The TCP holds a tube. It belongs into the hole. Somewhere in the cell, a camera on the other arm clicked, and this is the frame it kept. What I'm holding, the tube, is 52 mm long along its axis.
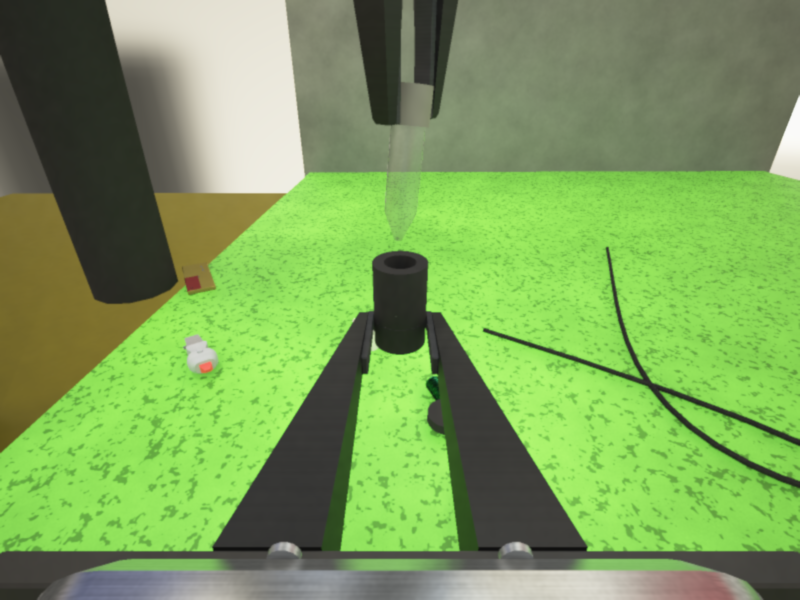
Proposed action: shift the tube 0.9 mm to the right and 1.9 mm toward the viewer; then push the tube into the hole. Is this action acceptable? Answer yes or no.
No. Swing the tube's rear end 4.9° to the left and 6.1° toward the viewer, pivoting on its tip. Then make that move, and slide it straight in.
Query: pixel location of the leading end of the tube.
[398, 239]
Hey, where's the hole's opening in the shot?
[400, 261]
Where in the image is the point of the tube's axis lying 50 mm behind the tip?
[411, 90]
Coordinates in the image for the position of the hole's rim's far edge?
[400, 255]
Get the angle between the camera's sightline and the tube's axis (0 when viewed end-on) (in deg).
74.3°
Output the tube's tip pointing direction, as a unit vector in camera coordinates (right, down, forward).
[-0.09, 0.91, 0.41]
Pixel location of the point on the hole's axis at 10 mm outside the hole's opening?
[400, 237]
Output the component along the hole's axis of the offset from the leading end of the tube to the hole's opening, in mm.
8.1 mm
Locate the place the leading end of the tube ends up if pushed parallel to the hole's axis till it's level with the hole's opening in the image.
[397, 259]
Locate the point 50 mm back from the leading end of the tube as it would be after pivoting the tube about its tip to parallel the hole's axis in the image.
[398, 89]
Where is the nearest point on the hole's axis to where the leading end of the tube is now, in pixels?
[400, 241]
